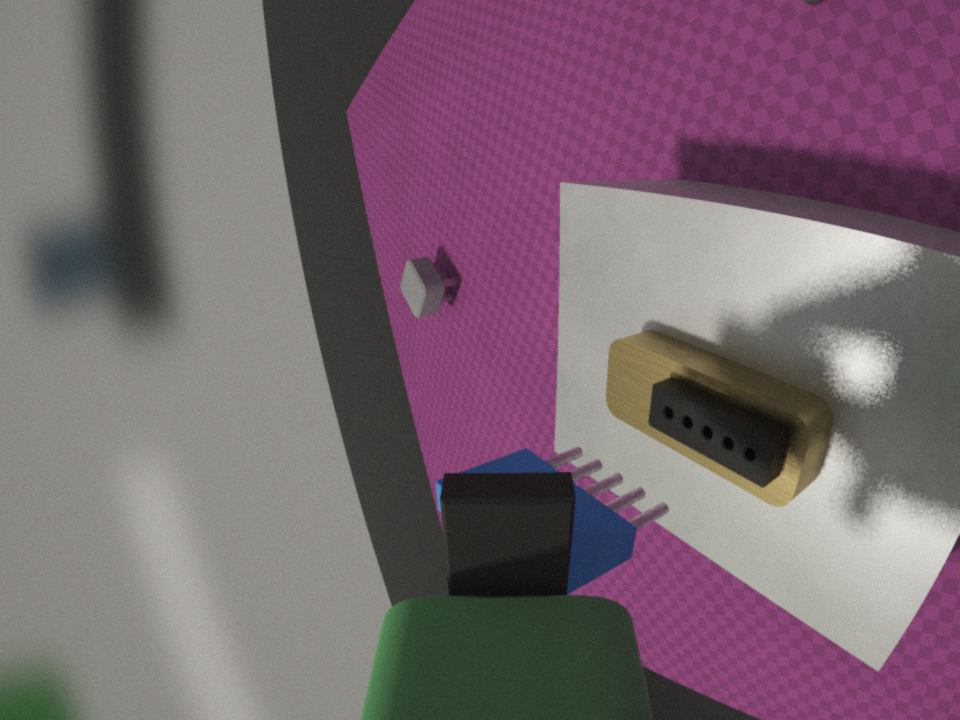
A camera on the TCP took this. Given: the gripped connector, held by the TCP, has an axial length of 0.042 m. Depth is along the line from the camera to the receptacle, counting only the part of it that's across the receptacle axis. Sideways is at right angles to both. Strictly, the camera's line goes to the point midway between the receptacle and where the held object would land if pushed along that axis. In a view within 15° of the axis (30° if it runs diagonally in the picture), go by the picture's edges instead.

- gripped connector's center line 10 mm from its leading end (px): (590, 492)
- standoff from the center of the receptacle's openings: 37.9 mm
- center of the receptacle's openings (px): (706, 433)
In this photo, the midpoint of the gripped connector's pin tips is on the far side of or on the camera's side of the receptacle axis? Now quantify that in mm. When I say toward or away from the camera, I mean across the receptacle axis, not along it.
0.1 mm to the camera's side
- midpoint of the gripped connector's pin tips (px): (619, 478)
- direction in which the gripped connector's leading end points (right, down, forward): [0.85, -0.23, 0.47]
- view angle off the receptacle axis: 42°
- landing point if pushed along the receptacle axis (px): (707, 433)
